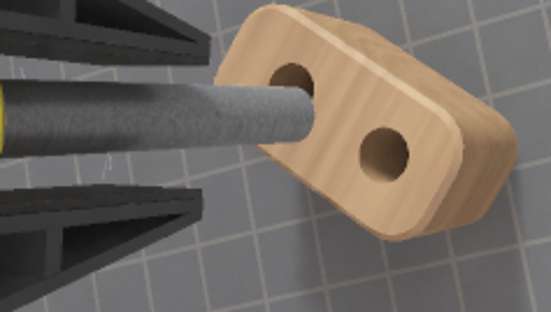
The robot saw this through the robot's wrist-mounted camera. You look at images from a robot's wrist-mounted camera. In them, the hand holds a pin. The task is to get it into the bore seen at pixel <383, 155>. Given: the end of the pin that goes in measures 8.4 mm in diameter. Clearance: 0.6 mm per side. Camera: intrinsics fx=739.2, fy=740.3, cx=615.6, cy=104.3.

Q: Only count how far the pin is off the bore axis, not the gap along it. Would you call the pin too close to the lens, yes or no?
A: No
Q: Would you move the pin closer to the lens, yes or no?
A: Yes
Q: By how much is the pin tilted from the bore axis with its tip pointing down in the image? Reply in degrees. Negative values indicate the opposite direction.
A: -3
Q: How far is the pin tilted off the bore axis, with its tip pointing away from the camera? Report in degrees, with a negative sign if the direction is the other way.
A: -10
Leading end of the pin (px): (298, 114)
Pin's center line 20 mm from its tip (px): (171, 116)
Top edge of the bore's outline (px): (384, 127)
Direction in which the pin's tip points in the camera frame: [0.41, 0.00, 0.91]
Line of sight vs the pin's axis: 48°
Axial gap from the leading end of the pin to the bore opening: 1.65 cm
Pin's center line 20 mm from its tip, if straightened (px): (193, 109)
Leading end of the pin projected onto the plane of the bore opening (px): (360, 118)
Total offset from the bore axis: 0.79 cm
